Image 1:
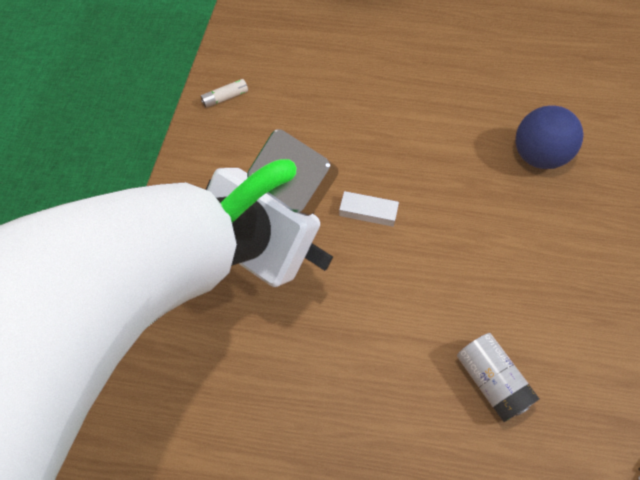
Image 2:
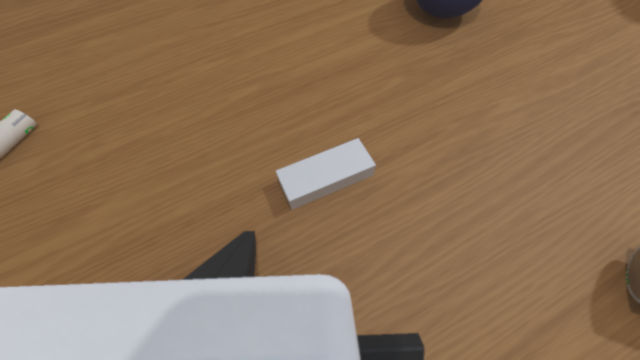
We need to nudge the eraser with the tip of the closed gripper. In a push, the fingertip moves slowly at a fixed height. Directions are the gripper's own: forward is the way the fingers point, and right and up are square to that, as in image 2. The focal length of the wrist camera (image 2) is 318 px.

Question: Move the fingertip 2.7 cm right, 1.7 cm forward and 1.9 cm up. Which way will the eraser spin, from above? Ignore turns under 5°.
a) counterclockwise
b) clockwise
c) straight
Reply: c

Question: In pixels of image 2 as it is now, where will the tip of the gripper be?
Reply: [303, 191]

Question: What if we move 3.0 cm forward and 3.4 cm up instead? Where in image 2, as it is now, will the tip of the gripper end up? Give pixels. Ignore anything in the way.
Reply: [256, 162]
